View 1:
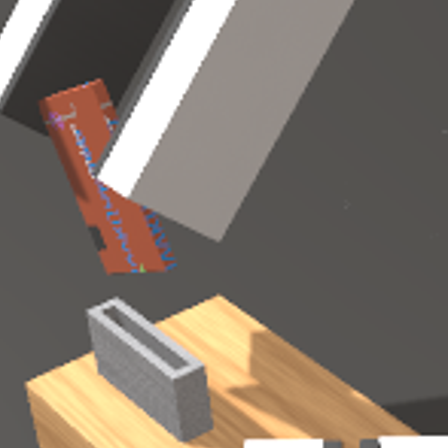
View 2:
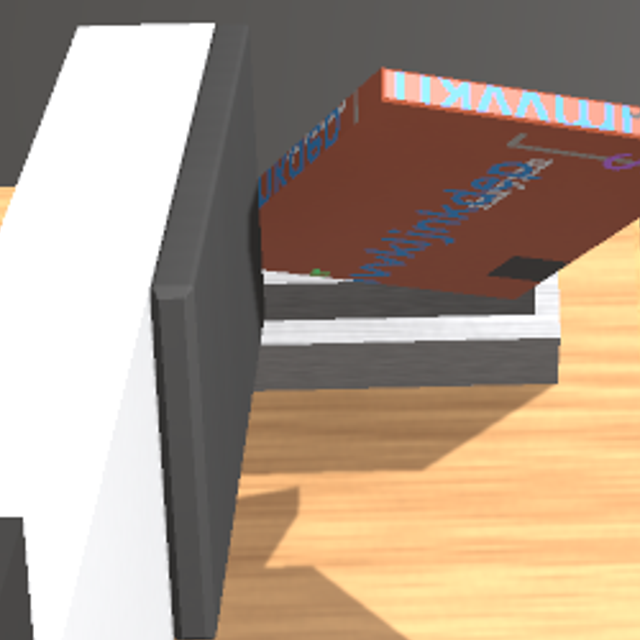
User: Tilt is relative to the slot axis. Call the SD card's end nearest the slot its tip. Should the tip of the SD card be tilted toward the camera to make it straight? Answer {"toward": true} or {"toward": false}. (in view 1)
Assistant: {"toward": false}

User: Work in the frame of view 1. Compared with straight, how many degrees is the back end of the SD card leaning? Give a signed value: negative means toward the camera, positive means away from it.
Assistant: +23°

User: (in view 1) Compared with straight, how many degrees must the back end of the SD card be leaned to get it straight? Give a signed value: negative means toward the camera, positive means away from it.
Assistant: -23°

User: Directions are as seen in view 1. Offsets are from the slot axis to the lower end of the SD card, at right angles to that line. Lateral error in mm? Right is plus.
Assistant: 1 mm

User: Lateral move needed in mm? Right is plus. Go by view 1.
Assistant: -1 mm

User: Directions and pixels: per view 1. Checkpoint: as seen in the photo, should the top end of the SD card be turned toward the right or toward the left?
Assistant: right

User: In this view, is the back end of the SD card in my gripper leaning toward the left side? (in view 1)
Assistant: Yes
